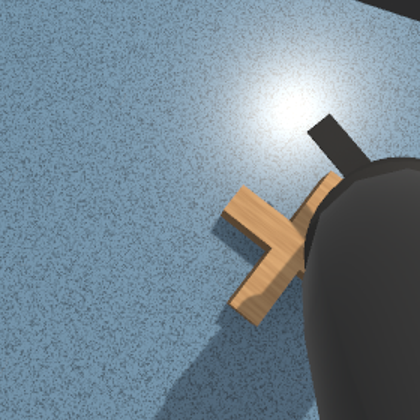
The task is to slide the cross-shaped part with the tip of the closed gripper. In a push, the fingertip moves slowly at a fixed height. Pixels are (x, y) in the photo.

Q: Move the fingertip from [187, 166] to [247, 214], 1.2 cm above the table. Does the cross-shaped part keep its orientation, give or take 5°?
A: Yes
